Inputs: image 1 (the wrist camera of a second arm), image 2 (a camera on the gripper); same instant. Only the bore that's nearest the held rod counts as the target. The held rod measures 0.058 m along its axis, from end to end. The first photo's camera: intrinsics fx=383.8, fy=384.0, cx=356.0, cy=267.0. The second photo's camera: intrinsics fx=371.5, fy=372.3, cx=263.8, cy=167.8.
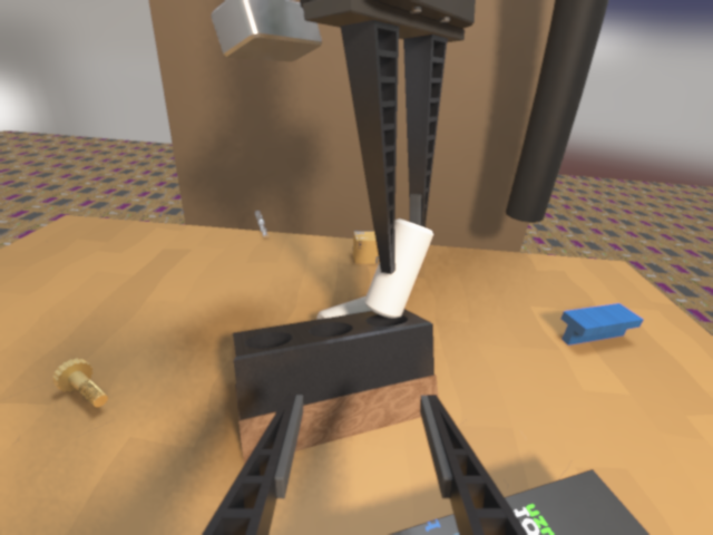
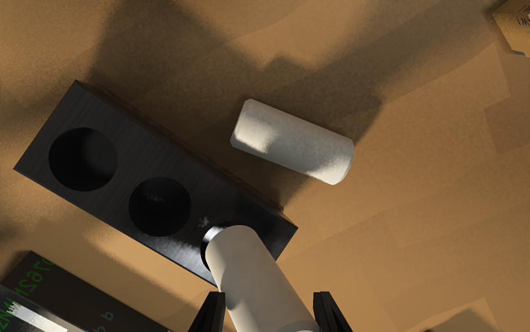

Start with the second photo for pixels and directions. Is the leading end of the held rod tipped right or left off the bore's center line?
left
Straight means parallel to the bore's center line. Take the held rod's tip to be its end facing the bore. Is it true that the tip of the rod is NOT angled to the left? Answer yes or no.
no
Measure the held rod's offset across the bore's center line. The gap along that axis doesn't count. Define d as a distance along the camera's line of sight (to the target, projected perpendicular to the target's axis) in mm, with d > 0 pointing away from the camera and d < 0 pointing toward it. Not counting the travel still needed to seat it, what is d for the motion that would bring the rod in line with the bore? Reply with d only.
3
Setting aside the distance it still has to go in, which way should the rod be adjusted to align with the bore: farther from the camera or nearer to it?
Farther
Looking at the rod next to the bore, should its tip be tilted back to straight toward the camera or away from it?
Its tip should be tilted back away from the camera.
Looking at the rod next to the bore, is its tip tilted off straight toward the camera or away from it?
Its tip is tilted off toward the camera.
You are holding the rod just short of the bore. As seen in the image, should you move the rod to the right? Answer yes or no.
No
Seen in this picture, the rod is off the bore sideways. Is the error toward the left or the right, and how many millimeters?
Toward the right, 1 mm
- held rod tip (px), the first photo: (381,310)
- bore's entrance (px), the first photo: (386,319)
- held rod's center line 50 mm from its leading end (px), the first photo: (410,236)
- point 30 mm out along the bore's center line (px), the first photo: (384,272)
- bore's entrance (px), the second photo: (229,249)
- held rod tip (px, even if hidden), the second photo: (231,246)
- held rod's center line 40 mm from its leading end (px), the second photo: (268,313)
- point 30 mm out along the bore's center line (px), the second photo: (238,276)
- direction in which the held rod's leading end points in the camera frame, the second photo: [-0.40, -0.43, 0.81]
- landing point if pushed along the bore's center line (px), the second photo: (229,242)
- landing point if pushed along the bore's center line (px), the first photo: (382,318)
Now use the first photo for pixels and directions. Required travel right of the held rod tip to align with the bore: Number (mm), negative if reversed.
3
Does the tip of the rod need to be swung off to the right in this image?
Yes.
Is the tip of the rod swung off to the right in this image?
No.
